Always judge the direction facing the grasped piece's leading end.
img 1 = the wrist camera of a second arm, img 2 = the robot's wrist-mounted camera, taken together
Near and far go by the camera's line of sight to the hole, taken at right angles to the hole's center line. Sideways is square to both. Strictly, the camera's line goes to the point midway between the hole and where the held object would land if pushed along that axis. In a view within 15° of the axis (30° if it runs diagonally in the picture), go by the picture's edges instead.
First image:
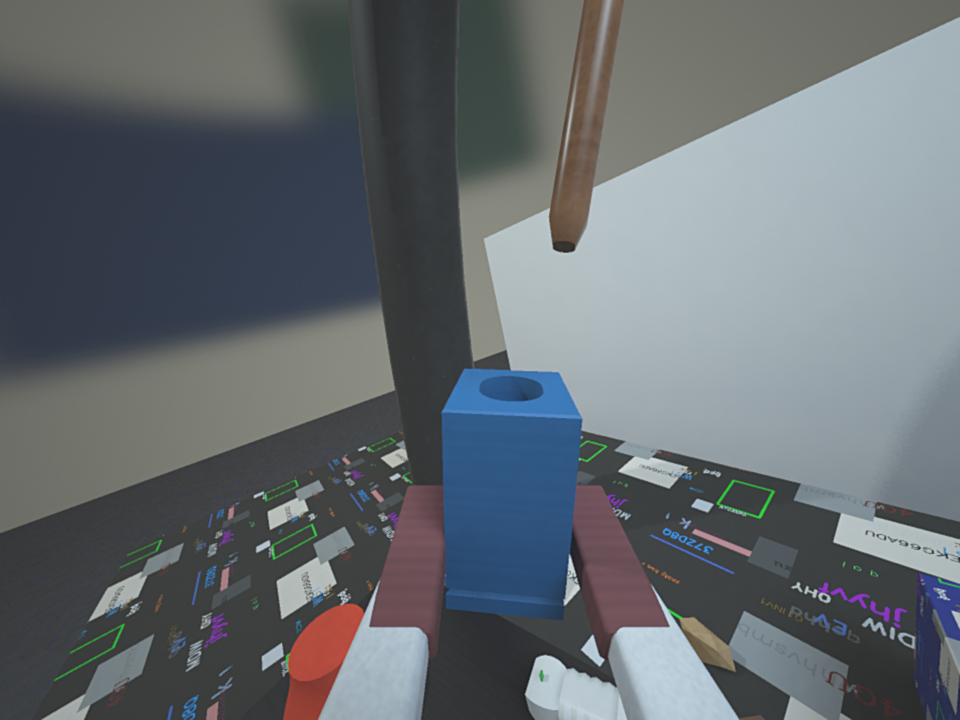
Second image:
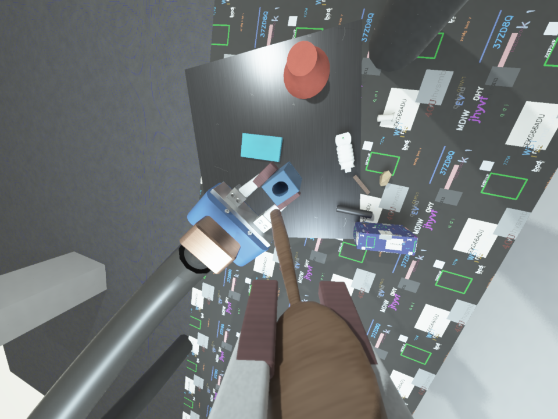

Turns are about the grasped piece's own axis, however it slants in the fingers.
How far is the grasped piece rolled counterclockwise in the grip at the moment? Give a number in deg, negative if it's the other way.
-27

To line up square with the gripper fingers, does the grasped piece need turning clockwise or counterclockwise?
counterclockwise

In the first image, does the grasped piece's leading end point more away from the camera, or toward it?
toward
